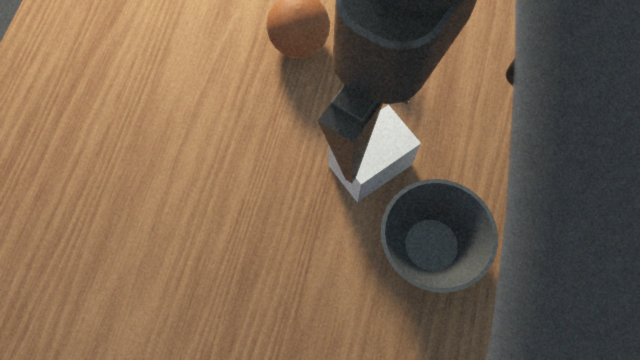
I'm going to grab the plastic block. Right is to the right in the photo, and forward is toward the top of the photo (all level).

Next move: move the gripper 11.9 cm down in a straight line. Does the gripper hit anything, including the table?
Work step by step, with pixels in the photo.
Path of the gripper's tip: [379, 139] to [365, 196]
Height above the table: 14.7 cm to 2.7 cm
After 10.0 cm, a finger hits the plastic block at [386, 157].
Answer: Yes.
